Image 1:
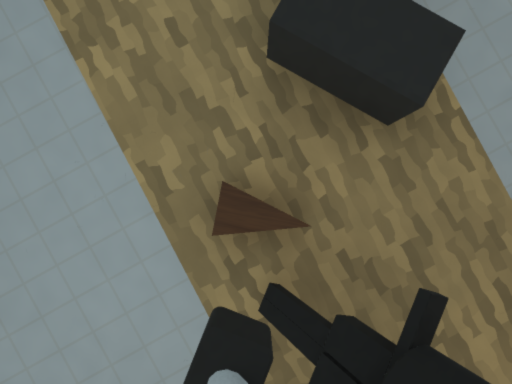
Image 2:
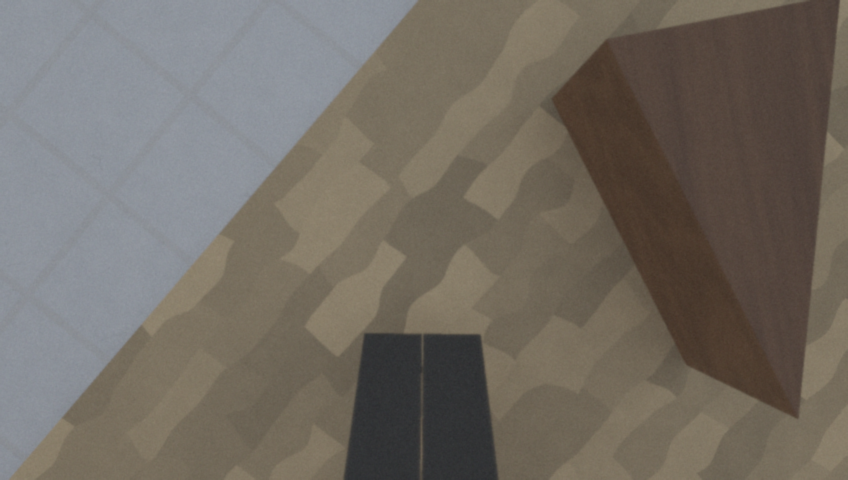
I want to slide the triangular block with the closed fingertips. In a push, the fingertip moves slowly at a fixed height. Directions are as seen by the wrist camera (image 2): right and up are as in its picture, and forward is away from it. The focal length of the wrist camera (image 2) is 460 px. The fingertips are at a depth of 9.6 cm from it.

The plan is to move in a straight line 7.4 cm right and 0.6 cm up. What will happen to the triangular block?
It slides, and turns counterclockwise by about 30° (seen from above).

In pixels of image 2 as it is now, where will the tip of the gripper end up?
(777, 322)

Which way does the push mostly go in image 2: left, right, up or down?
right

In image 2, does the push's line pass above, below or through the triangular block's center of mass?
Below it
